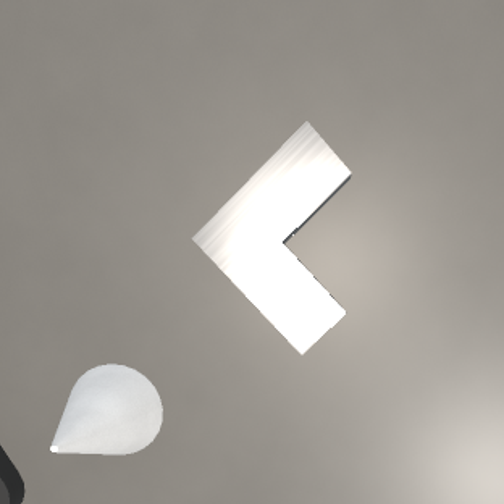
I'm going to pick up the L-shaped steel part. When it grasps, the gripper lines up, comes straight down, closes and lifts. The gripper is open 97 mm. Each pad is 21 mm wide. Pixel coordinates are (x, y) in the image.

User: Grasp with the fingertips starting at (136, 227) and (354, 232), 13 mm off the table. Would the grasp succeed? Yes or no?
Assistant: Yes
